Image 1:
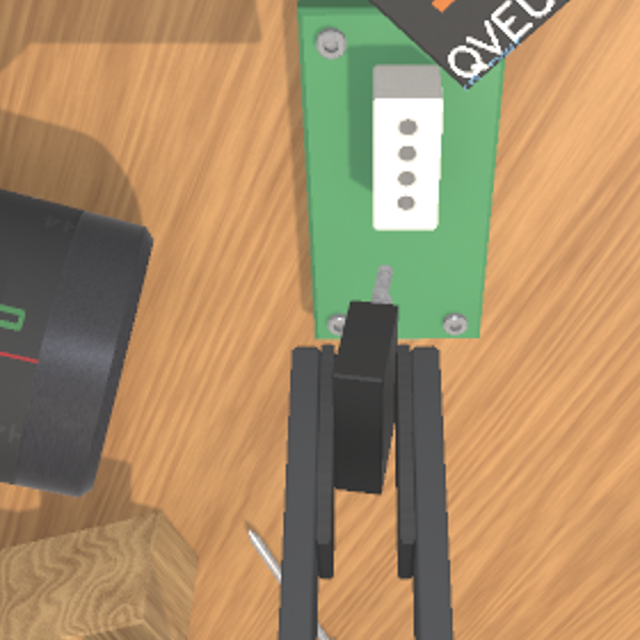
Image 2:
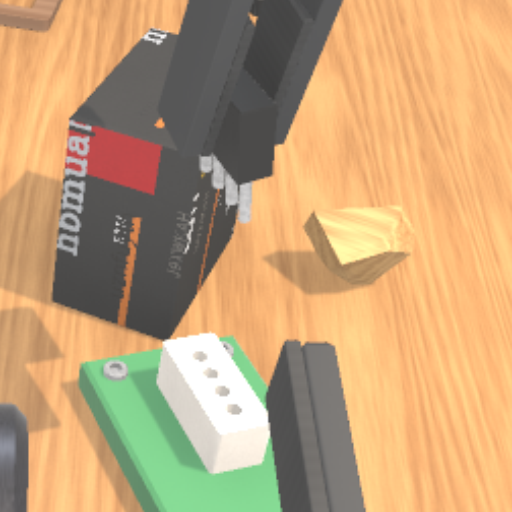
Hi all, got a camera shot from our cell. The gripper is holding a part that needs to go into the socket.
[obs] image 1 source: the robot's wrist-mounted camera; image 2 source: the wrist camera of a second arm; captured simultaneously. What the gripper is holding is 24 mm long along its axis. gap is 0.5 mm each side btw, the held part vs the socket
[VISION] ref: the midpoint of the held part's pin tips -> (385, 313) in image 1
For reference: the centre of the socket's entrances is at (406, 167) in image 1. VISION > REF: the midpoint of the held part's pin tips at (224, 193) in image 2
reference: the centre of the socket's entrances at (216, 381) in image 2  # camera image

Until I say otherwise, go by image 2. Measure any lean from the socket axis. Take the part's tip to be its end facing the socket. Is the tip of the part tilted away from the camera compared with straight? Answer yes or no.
yes

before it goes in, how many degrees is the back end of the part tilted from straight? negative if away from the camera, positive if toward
+5.1°

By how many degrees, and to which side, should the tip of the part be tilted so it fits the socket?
7.4° to the left

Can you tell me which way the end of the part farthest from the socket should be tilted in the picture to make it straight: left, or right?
Right

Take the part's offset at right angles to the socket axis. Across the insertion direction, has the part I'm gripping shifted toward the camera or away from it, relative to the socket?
It has shifted away from the camera.

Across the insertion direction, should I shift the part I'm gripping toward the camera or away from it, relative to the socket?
I should shift it toward the camera.

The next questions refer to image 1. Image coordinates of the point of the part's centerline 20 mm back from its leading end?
(362, 418)

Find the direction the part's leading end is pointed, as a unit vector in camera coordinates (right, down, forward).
[0.16, -0.68, 0.72]

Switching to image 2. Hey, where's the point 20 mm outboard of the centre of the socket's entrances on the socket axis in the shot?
(234, 300)

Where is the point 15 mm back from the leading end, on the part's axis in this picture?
(227, 119)

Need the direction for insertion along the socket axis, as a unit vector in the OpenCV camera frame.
[-0.05, 0.75, 0.66]

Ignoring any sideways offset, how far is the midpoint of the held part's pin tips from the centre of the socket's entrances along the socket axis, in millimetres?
42 mm

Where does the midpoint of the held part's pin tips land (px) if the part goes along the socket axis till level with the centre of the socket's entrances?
(188, 372)

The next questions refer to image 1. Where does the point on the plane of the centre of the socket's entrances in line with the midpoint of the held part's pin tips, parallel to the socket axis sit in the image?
(381, 148)
